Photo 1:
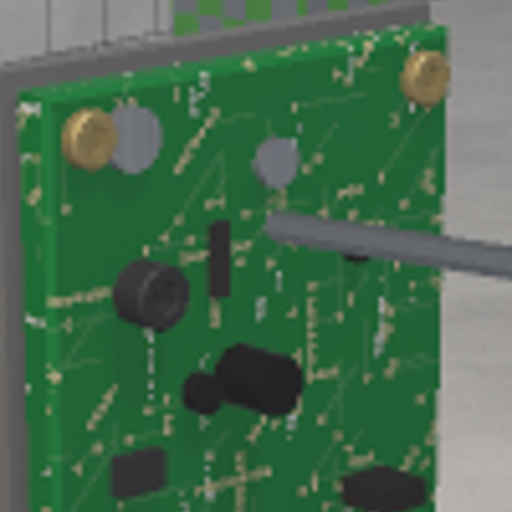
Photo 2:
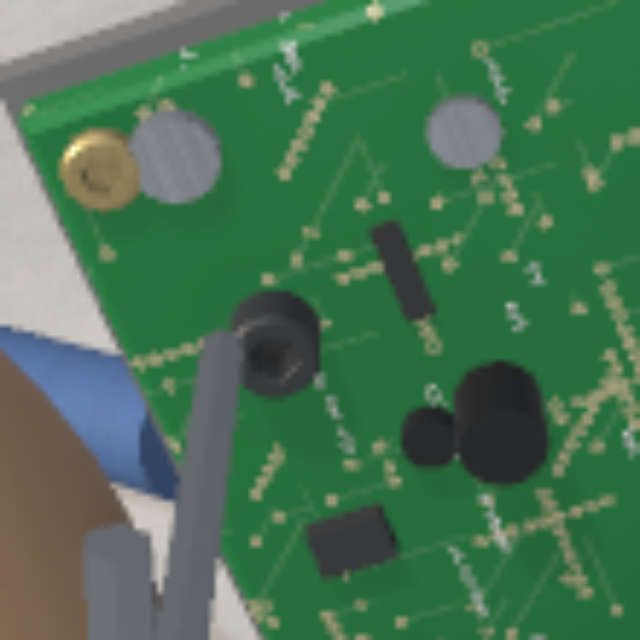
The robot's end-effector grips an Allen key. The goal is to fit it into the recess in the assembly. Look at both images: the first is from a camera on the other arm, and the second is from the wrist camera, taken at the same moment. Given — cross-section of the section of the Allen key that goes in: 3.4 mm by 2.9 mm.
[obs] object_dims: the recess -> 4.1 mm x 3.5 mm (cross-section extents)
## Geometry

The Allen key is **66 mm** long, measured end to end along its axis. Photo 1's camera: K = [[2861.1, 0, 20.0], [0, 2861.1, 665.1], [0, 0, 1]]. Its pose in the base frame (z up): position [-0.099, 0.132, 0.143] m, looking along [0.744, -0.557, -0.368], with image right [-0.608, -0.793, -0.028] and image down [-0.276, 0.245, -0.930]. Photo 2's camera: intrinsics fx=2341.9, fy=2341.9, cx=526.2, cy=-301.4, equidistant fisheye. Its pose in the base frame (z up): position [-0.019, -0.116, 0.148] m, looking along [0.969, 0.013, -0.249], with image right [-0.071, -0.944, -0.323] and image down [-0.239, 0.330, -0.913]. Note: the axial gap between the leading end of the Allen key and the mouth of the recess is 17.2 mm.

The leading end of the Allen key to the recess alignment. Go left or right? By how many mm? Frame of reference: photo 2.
right, 3.9 mm
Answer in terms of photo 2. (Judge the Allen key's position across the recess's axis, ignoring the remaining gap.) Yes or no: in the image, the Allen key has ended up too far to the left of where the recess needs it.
Yes
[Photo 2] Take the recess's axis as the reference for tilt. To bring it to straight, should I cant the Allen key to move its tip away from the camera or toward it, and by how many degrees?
Tip toward the camera, 3°
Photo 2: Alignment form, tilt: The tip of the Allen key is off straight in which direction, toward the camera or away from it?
The tip is off straight by 3° away from the camera.
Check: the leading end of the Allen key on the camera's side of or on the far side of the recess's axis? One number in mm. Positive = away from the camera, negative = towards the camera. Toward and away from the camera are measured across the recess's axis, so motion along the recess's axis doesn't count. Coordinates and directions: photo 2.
-10.6
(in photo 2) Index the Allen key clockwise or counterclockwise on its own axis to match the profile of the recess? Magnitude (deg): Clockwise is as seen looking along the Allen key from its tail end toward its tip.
Hard to tell from this view: probably between 14° counterclockwise and 52° counterclockwise. I'd look again from closer, or from another side.
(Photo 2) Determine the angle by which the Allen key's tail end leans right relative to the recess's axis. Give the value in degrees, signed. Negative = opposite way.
-1
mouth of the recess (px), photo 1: (166, 299)
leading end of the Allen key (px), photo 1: (273, 225)
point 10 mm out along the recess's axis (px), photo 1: (223, 315)
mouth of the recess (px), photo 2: (273, 360)
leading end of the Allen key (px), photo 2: (223, 347)
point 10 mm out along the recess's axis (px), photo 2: (270, 423)
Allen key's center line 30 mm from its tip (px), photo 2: (192, 563)
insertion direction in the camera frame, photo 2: [-0.07, -0.24, 0.97]
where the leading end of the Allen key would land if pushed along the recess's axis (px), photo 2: (233, 241)
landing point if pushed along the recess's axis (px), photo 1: (172, 201)
